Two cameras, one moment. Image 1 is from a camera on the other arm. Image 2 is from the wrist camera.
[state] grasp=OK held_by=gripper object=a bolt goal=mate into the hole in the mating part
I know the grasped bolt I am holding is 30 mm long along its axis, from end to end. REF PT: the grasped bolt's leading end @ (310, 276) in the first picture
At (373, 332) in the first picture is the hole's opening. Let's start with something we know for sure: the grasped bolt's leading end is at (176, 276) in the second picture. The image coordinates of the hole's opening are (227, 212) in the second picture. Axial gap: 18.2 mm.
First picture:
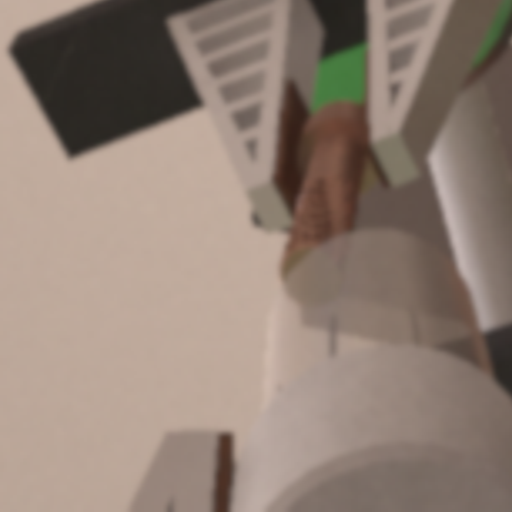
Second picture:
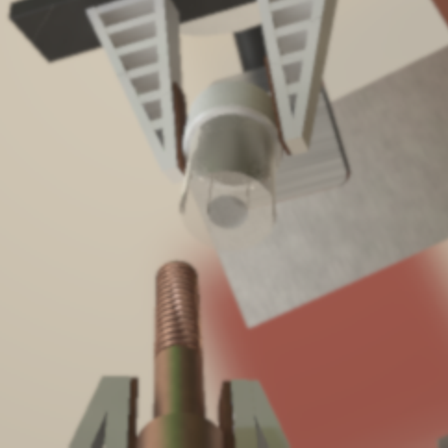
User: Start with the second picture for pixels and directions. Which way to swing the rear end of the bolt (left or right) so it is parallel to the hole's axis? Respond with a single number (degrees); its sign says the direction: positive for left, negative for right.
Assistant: 8
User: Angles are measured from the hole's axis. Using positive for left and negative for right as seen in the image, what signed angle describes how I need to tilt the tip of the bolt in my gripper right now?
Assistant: -8°
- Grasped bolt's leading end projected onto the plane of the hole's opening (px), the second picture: (190, 194)
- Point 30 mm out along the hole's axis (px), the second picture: (214, 370)
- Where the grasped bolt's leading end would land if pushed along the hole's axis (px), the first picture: (310, 397)
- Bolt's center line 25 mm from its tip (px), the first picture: (340, 155)
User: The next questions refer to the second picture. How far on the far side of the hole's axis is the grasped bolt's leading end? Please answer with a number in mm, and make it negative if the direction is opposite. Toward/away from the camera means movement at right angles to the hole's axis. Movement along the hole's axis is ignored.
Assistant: -2.5
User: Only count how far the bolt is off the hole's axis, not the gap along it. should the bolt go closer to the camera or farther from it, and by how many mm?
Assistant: farther from the camera, 2.5 mm
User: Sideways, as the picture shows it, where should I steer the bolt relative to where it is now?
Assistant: Further right
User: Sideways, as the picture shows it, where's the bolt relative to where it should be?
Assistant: Too far left
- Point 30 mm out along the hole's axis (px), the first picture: (358, 168)
